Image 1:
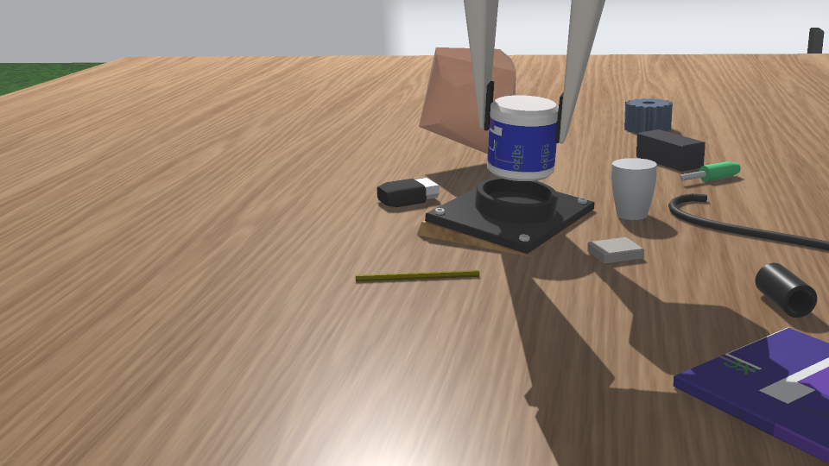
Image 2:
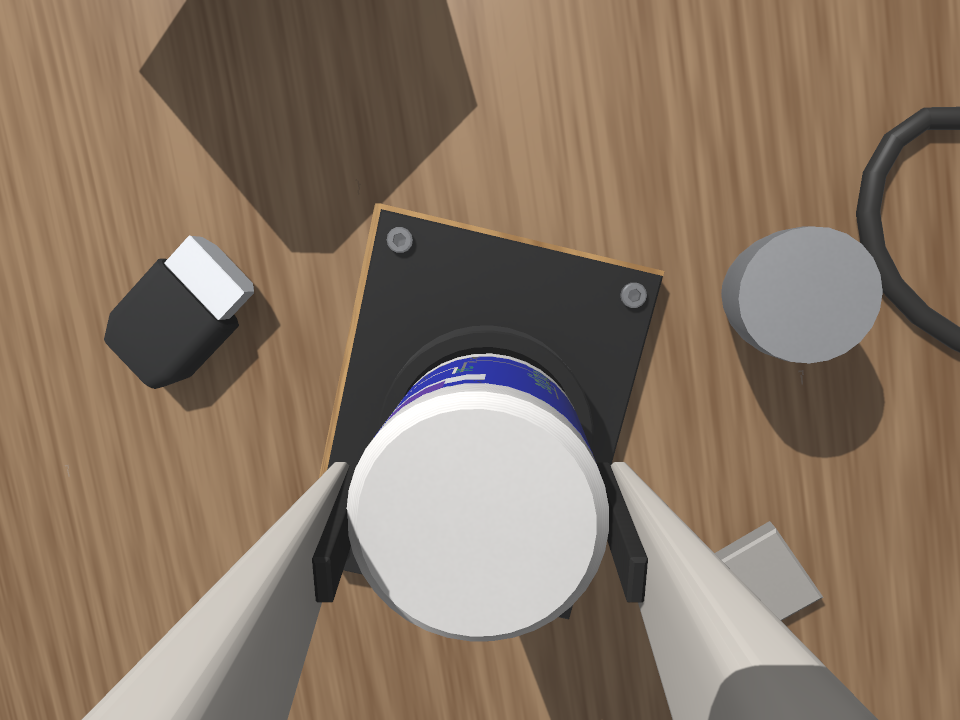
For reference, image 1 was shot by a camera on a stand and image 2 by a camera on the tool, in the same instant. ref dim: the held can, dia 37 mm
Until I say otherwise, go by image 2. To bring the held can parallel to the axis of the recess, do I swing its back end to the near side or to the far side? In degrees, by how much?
0°

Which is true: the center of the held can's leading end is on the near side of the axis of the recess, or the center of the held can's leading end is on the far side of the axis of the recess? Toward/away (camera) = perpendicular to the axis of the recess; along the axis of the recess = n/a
near side

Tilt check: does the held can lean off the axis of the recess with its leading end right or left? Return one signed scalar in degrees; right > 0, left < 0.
3

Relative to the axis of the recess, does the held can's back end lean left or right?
left
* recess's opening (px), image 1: [517, 190]
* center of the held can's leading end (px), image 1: [520, 171]
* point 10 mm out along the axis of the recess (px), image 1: [519, 173]
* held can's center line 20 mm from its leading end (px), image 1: [522, 136]
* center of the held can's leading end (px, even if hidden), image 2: [486, 445]
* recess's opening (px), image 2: [485, 438]
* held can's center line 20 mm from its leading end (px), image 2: [482, 480]
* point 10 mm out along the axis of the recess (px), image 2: [486, 451]
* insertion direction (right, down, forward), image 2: [0.00, -0.16, 0.99]
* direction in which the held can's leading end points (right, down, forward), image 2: [0.05, -0.16, 0.99]
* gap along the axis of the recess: 10.9 mm
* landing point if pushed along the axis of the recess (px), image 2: [486, 431]
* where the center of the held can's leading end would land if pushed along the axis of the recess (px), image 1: [518, 189]
